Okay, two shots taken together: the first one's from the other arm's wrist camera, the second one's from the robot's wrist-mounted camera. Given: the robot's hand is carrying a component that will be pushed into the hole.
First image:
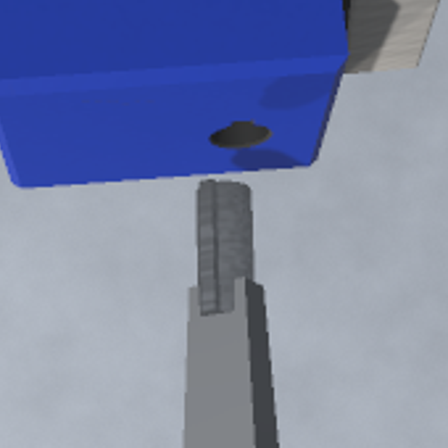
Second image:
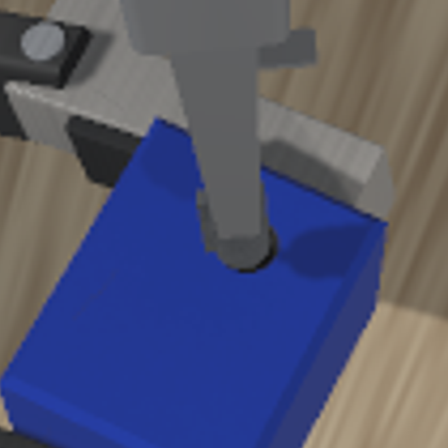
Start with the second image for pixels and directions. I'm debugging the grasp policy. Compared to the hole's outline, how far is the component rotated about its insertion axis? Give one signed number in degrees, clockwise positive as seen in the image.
-32°

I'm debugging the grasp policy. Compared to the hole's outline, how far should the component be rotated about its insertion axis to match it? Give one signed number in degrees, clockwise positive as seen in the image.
32°

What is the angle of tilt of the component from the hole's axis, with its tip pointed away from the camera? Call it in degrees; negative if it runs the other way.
3

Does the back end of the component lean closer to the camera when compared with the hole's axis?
Yes

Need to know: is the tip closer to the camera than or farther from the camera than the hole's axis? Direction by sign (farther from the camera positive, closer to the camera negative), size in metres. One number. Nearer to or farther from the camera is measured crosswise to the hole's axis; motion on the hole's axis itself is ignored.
-0.0021

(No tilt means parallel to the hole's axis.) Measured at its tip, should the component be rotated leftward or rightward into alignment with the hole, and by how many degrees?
Leftward, 2°

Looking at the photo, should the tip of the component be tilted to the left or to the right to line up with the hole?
To the left.
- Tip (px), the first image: x=223, y=190
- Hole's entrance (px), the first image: x=240, y=136
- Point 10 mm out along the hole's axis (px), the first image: x=251, y=237
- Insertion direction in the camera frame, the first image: [-0.09, -0.96, 0.26]
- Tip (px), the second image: x=242, y=243
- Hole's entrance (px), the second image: x=247, y=243
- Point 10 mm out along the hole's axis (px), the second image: x=247, y=200
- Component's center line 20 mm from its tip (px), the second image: x=231, y=161
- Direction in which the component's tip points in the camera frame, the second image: [-0.02, 0.35, 0.94]
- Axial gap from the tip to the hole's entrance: 0.0050 m
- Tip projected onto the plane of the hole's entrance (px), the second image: x=242, y=263
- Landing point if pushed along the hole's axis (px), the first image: x=218, y=140

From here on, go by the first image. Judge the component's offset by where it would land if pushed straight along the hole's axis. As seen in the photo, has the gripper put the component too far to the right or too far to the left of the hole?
It has put it too far to the left.

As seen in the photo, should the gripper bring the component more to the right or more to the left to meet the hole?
It should bring it more to the right.
